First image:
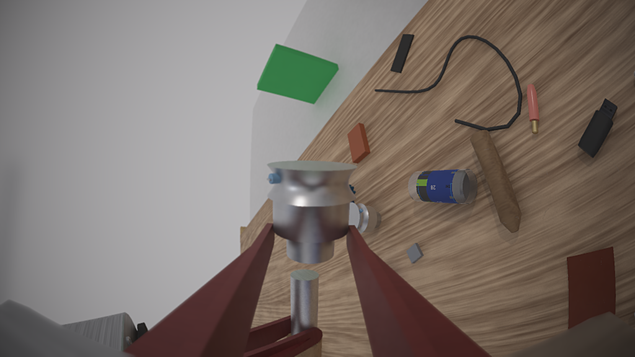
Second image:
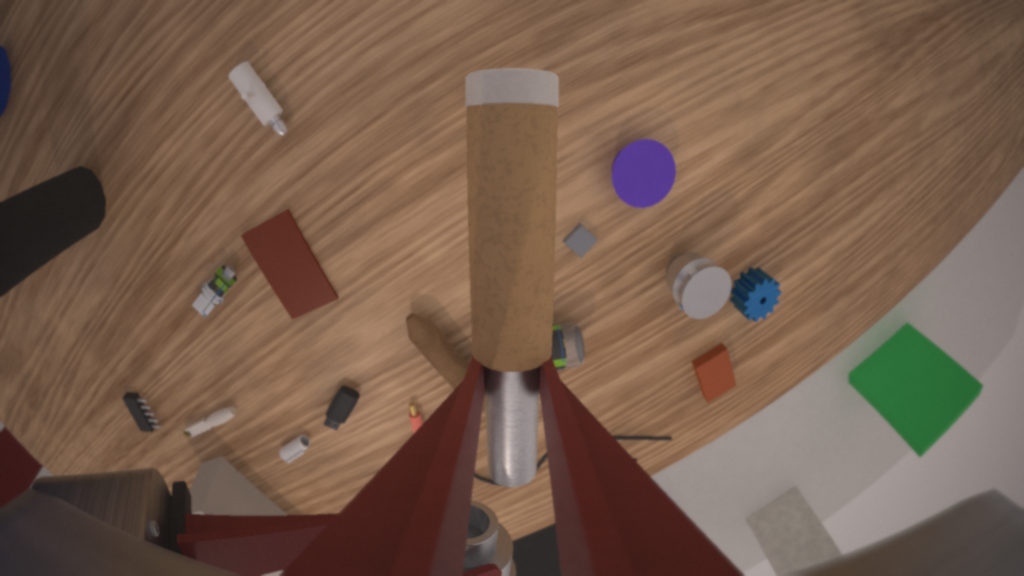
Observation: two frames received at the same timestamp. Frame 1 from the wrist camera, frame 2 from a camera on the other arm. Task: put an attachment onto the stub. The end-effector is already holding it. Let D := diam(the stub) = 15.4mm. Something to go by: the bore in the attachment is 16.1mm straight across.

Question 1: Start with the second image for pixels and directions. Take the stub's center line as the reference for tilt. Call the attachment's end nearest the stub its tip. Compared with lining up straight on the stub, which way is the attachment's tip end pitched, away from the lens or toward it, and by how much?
Away from the lens, 3°
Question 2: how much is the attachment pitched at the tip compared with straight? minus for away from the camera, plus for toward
-3°
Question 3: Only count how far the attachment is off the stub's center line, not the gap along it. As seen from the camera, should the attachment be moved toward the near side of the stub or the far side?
far
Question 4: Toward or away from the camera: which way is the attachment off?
Toward the camera
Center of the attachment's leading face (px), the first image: [310, 253]
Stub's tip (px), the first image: [304, 274]
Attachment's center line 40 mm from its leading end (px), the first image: [312, 167]
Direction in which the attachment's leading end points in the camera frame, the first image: [-0.03, 0.99, 0.16]
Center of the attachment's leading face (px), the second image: [465, 521]
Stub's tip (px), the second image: [512, 470]
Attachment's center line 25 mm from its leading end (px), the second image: [464, 564]
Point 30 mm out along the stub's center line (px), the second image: [512, 528]
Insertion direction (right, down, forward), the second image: [0.00, -0.94, -0.33]
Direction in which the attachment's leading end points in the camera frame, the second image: [0.08, -0.96, -0.28]
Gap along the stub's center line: 18.0 mm
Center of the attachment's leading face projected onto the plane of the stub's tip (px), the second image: [461, 484]
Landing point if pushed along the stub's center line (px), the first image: [309, 288]
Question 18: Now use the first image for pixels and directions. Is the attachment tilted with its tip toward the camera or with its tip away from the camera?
It's tilted 6° with its tip away from the camera.
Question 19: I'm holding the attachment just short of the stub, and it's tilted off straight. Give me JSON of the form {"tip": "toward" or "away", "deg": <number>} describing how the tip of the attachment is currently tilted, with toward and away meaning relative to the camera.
{"tip": "away", "deg": 6}
